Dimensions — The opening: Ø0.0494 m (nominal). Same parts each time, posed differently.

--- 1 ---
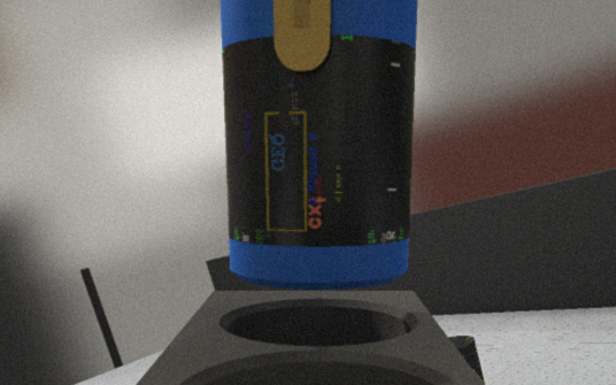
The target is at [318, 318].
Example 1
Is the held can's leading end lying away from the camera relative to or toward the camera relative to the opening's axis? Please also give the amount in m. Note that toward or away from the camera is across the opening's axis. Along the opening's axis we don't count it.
0.0000 m
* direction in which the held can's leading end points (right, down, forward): [0.00, 0.97, 0.26]
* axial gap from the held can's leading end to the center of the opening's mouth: 0.0122 m

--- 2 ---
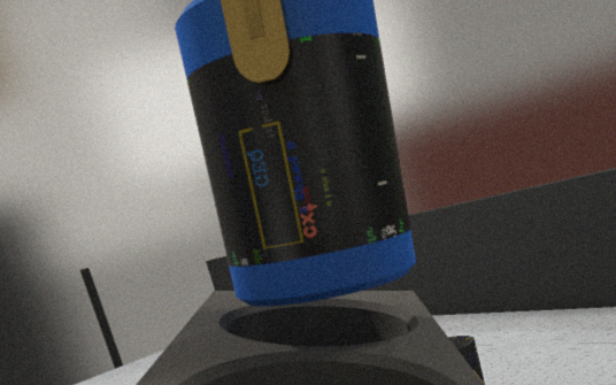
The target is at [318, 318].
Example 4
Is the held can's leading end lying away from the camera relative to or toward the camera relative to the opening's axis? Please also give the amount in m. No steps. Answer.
toward, 0.0054 m
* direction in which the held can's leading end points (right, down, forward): [0.19, 0.96, 0.22]
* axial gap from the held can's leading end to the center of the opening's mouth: 0.0104 m

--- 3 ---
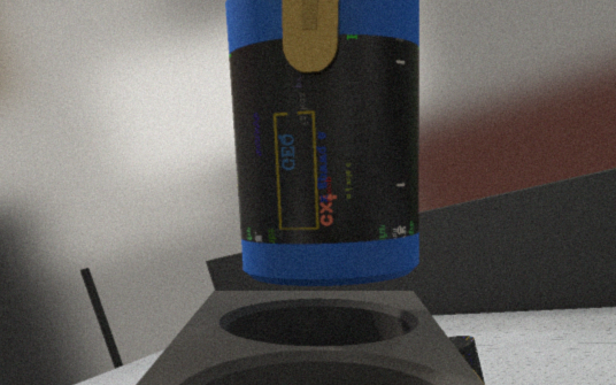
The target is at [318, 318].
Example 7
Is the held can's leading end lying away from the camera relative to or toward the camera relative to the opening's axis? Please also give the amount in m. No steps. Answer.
away, 0.0023 m
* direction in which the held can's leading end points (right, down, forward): [0.04, 0.97, 0.25]
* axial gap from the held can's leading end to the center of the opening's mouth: 0.0124 m

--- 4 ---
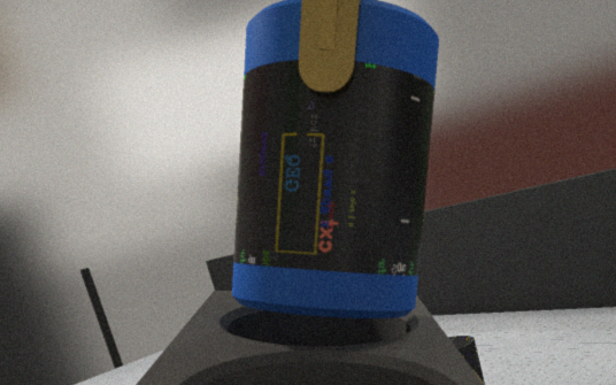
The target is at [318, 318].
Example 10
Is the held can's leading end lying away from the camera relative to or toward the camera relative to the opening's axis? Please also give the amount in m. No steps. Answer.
toward, 0.0076 m
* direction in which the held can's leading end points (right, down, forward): [-0.07, 0.99, 0.13]
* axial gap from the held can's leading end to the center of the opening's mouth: 0.0047 m

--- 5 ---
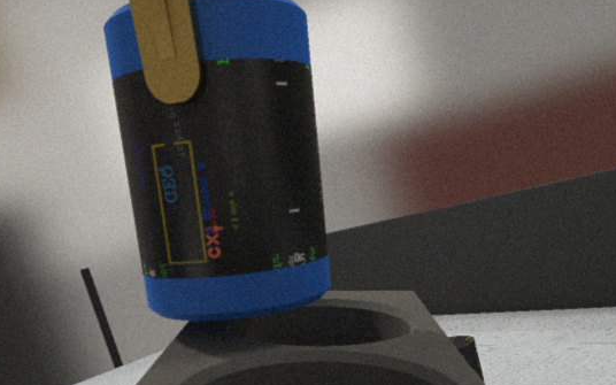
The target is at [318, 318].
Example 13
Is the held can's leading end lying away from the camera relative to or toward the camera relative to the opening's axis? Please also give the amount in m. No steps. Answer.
toward, 0.0046 m
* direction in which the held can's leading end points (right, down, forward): [0.09, 0.97, 0.24]
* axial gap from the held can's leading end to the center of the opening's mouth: 0.0062 m
